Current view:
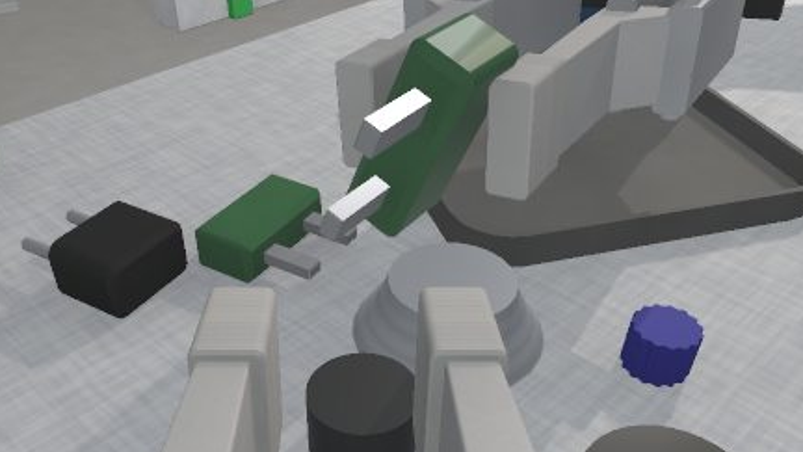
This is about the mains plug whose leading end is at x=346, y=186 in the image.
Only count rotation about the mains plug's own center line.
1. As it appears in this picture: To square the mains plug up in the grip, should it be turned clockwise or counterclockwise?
counterclockwise
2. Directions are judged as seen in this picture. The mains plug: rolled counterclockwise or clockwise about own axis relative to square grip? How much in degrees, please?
28° clockwise
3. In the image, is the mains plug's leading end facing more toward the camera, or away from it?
toward
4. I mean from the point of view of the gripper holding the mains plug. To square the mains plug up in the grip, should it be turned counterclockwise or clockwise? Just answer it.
clockwise
